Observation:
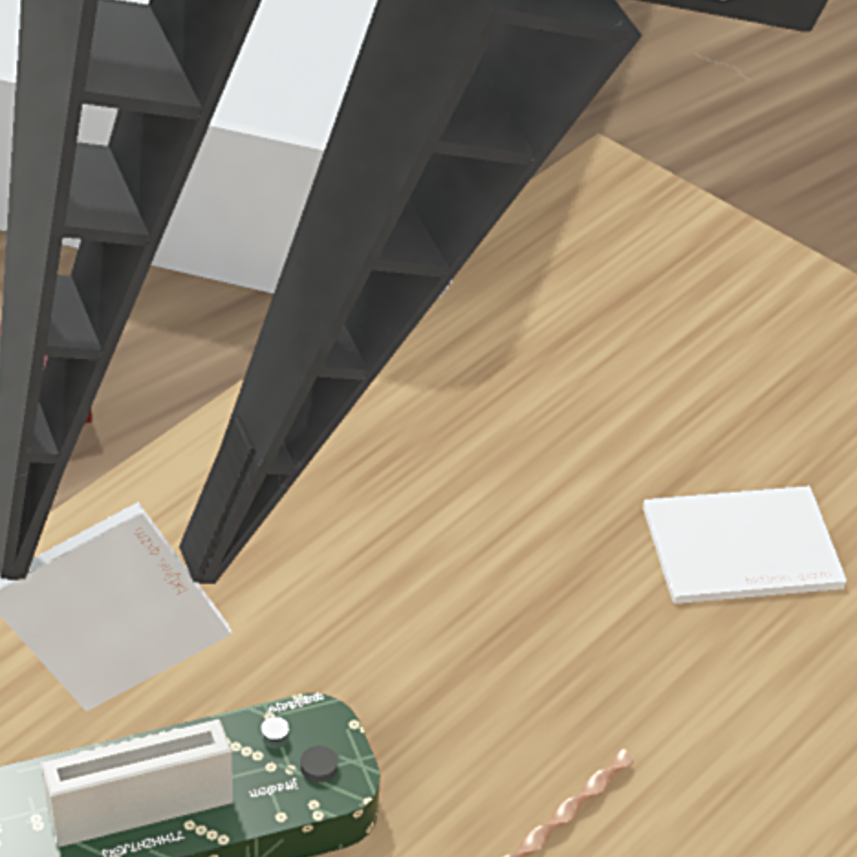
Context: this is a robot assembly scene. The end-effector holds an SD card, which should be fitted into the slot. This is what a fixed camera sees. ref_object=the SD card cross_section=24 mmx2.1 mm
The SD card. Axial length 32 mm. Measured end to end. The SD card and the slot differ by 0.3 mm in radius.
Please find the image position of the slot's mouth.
[136, 755]
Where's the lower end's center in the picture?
[157, 668]
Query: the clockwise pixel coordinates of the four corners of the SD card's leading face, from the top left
[83, 701], [228, 624], [232, 635], [86, 712]
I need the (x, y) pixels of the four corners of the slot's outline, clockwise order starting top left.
[55, 768], [211, 730], [216, 743], [59, 782]
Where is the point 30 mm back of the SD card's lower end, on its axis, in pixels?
[67, 557]
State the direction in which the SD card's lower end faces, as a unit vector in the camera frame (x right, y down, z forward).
[0.33, 0.50, 0.80]
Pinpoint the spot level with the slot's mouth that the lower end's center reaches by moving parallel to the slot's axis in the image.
[164, 765]
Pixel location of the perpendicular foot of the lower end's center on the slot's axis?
[128, 658]
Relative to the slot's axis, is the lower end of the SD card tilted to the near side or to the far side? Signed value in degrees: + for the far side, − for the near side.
+6
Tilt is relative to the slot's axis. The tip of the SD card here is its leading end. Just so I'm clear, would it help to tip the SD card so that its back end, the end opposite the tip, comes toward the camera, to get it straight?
No
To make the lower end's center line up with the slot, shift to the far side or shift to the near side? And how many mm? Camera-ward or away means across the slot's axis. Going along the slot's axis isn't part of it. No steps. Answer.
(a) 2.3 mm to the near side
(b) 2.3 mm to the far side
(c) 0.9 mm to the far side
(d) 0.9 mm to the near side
b
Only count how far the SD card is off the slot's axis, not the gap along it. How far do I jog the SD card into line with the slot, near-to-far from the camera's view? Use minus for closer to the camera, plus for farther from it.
+2.3 mm
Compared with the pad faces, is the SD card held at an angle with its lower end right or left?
right
